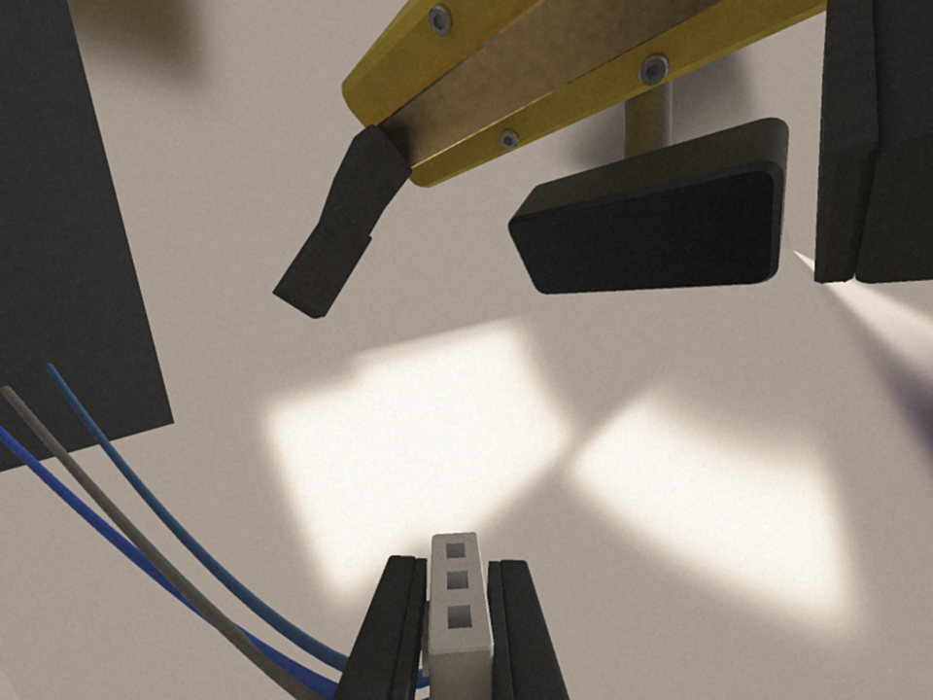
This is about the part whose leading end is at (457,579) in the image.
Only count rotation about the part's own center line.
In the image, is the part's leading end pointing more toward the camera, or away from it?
Toward
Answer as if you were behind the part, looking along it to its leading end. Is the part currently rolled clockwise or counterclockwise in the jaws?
Clockwise
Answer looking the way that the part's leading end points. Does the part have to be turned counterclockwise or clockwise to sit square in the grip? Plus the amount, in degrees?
Counterclockwise, 5°
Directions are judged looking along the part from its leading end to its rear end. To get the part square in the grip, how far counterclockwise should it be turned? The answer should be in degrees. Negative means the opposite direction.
-5
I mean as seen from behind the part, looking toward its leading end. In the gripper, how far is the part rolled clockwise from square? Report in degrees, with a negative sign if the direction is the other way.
5
